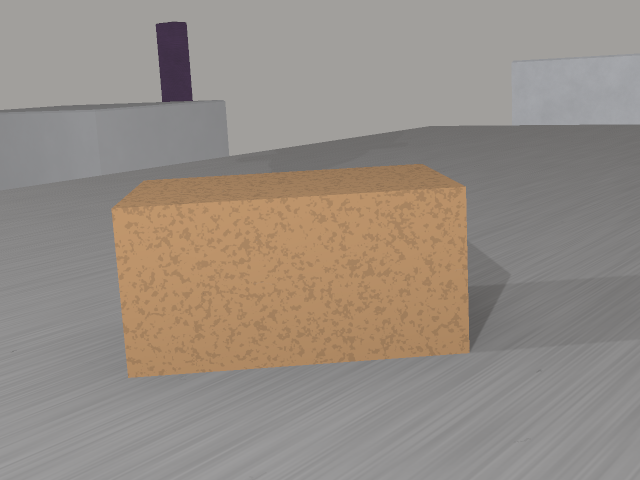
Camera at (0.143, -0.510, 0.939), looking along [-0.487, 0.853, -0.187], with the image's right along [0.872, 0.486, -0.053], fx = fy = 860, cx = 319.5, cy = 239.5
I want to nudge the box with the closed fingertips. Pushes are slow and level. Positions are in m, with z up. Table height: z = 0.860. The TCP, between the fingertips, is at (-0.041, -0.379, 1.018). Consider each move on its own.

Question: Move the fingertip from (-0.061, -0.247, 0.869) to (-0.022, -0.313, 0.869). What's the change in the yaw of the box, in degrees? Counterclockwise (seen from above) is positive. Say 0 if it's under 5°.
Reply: 42

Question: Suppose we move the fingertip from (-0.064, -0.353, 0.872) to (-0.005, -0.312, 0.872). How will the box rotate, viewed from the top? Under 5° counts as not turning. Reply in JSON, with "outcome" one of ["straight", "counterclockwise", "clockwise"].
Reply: {"outcome": "counterclockwise"}

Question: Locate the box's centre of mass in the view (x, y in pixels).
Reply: (291, 258)
